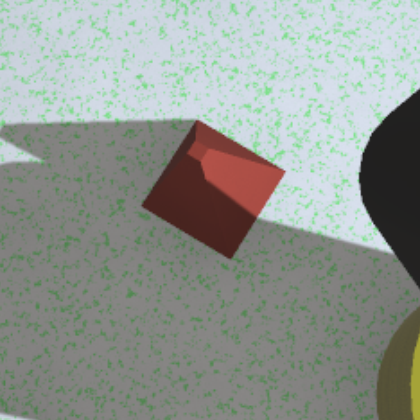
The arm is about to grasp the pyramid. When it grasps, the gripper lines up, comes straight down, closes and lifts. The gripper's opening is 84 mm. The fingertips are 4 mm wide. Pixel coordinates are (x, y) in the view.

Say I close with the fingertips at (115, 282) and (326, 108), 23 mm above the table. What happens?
It slips out as the fingers close.
